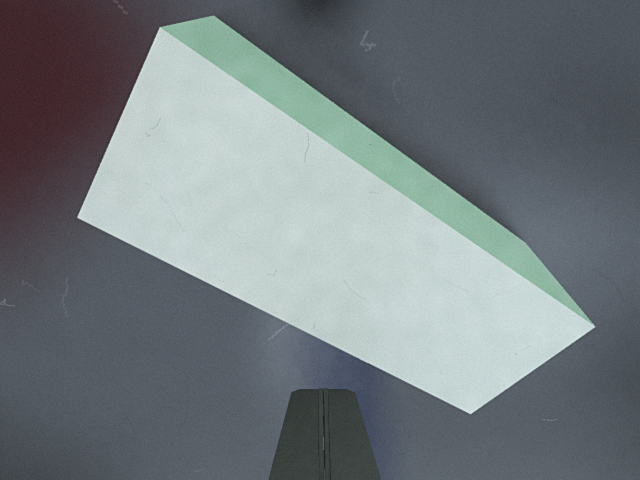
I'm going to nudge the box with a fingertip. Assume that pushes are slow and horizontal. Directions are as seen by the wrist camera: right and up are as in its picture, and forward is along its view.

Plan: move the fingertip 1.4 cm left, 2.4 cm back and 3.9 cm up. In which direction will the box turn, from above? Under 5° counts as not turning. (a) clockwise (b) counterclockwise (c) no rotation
a
